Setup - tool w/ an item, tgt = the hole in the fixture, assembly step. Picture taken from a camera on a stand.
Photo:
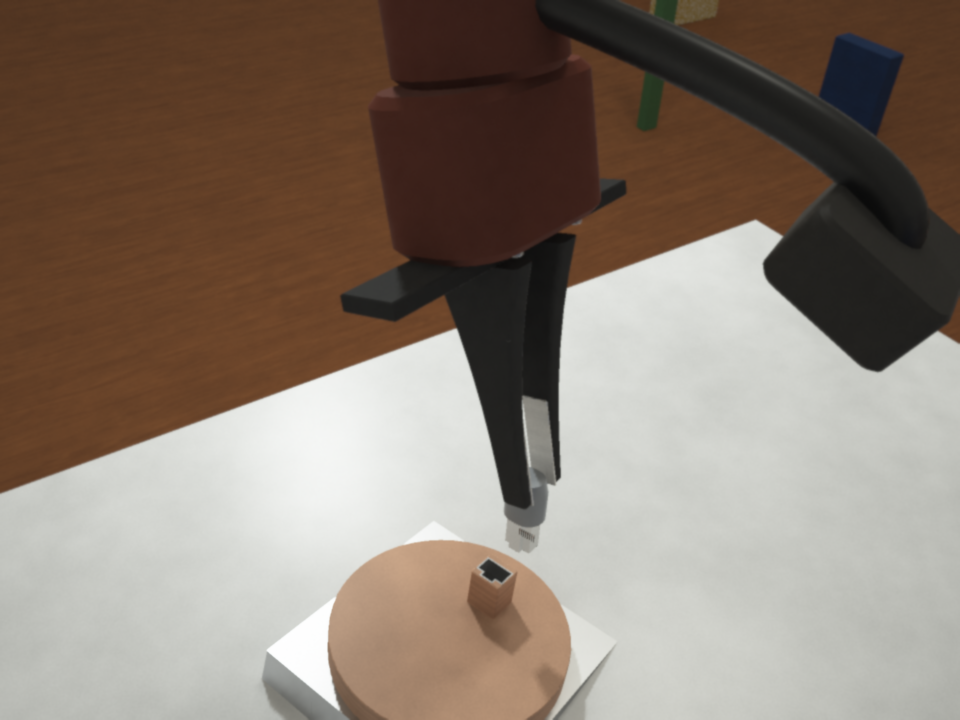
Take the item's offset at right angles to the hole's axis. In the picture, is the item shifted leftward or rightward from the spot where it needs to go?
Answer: It's shifted rightward.

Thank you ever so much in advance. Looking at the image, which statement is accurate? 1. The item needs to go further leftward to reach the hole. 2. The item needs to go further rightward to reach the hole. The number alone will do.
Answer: 1

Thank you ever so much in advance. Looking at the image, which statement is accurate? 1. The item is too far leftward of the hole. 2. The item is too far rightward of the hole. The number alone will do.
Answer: 2

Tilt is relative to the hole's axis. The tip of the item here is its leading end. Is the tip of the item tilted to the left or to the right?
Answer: The tip is tilted to the right.
